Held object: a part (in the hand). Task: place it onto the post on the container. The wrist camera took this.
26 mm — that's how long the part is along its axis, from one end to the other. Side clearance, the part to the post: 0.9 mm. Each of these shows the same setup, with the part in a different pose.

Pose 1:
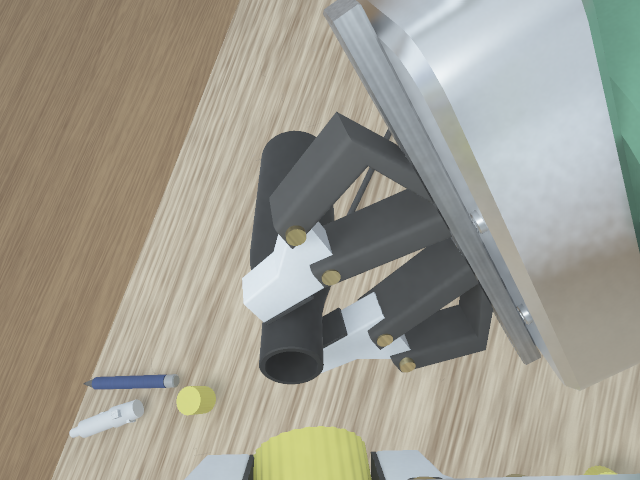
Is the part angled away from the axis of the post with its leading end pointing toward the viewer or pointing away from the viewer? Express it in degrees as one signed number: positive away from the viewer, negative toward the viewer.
0

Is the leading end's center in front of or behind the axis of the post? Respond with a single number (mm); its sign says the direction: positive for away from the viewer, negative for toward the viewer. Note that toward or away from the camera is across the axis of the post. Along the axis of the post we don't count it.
-6.0
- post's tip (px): (291, 367)
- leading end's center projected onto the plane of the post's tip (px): (308, 353)

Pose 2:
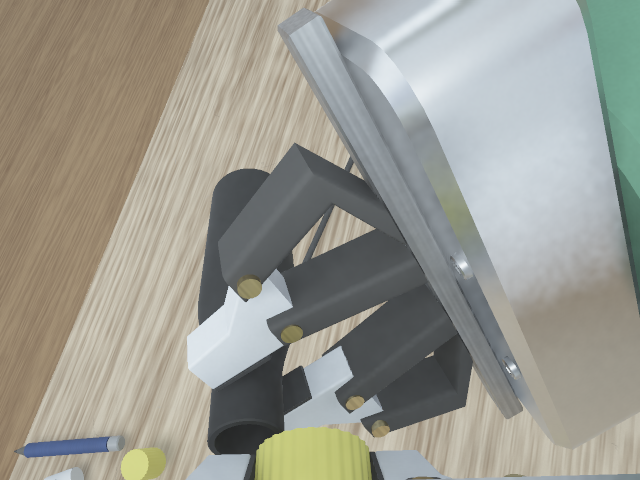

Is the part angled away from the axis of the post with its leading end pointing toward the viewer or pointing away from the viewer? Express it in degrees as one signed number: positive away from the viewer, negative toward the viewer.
-5

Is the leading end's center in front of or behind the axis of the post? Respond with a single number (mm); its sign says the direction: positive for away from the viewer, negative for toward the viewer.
-1.3
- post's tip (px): (246, 442)
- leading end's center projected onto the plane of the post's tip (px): (310, 433)

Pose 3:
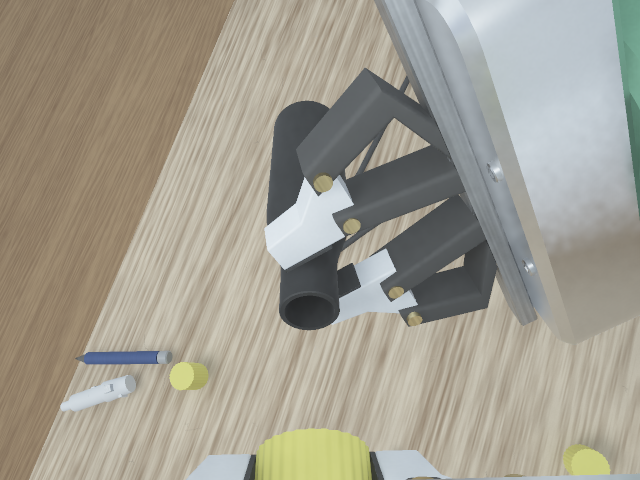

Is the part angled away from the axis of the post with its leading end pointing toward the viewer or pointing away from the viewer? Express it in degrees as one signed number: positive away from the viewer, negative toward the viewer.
-1

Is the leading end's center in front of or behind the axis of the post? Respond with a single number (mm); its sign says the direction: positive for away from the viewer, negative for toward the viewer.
-1.9
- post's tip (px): (309, 312)
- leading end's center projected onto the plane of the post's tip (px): (310, 307)
